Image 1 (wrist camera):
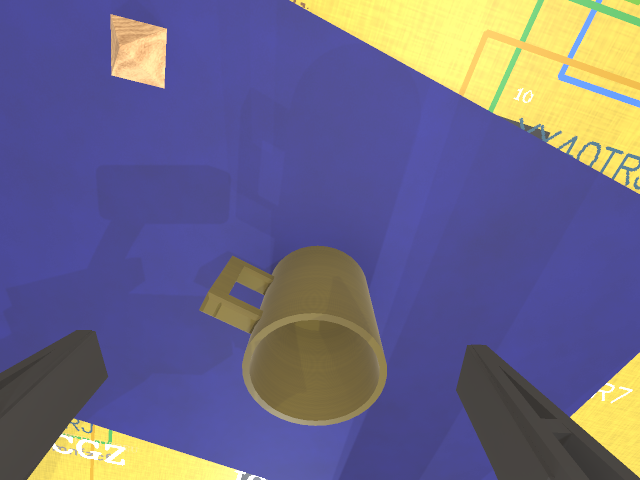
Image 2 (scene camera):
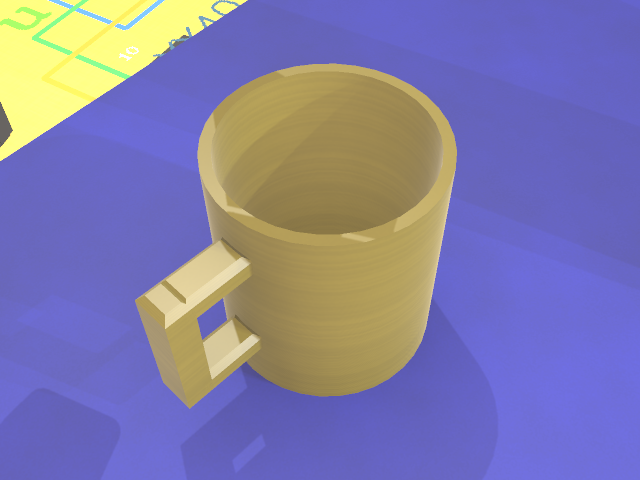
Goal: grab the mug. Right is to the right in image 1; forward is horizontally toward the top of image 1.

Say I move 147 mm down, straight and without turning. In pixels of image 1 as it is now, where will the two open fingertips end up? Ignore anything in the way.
(239, 208) and (378, 213)

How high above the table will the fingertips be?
-25 mm

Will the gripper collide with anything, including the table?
Yes
